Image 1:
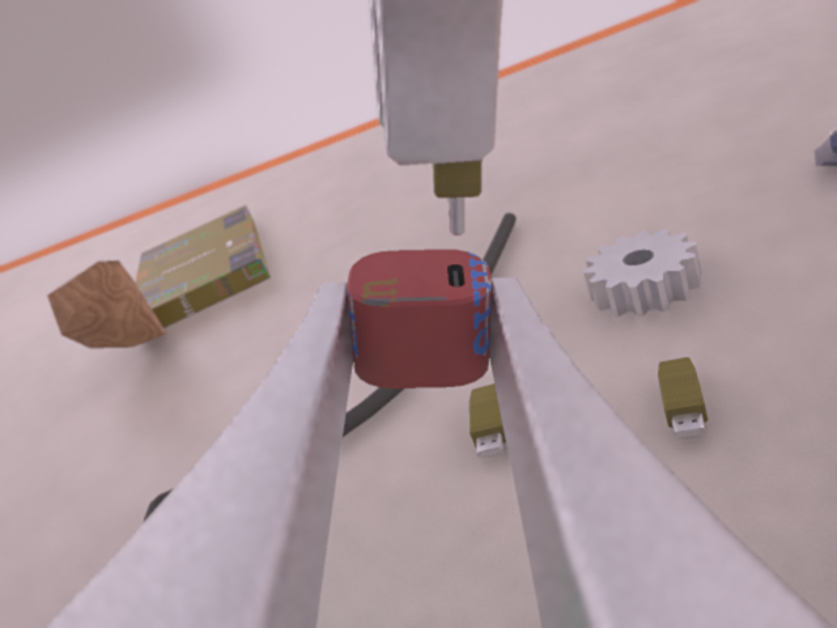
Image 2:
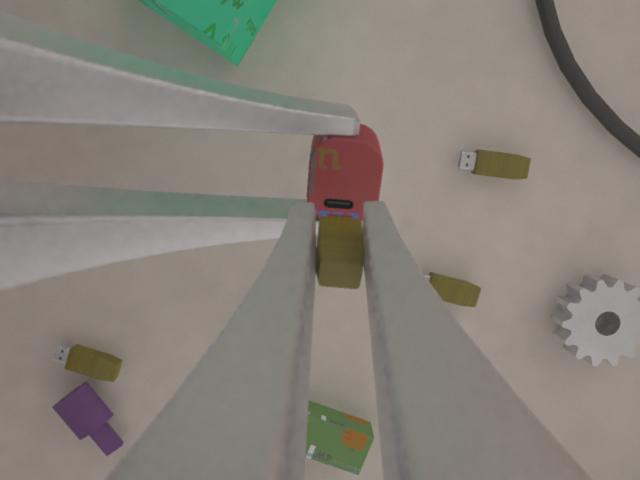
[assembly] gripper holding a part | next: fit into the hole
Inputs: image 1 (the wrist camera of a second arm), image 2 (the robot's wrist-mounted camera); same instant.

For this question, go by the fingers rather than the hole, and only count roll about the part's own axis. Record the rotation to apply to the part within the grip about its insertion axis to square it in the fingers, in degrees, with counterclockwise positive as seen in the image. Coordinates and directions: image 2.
+6.4°
